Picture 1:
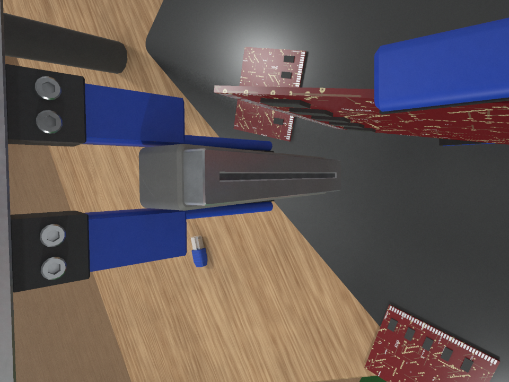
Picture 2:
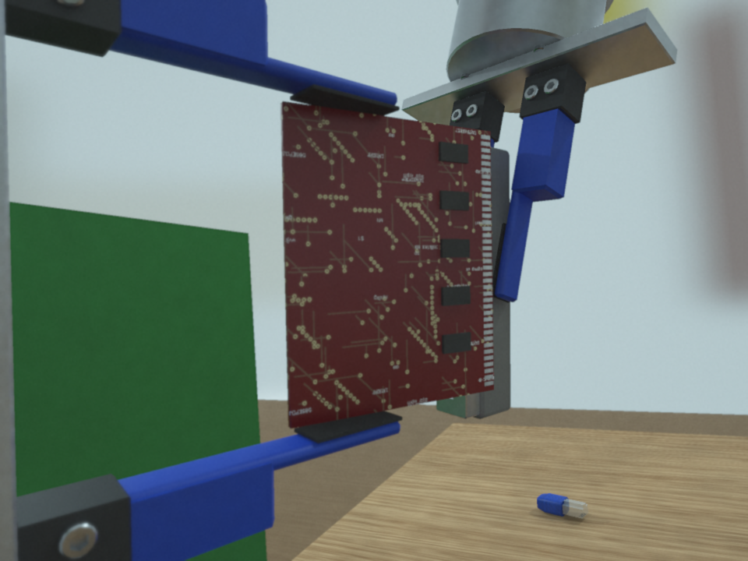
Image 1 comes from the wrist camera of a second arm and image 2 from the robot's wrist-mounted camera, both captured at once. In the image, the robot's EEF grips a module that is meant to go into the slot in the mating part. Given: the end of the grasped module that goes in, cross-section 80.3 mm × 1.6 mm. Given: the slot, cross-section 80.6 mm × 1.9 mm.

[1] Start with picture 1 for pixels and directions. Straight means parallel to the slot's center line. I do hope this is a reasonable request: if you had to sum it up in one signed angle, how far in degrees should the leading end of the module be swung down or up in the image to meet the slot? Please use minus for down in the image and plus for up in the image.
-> -10°

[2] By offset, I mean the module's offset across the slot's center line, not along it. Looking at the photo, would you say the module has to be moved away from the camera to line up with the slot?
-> Yes

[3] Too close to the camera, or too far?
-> Too close.

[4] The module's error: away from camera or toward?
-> Toward the camera.

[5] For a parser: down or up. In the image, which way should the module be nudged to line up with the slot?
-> down

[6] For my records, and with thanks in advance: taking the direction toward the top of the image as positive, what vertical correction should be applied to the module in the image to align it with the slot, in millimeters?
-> -21.2 mm

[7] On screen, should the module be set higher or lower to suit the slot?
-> lower
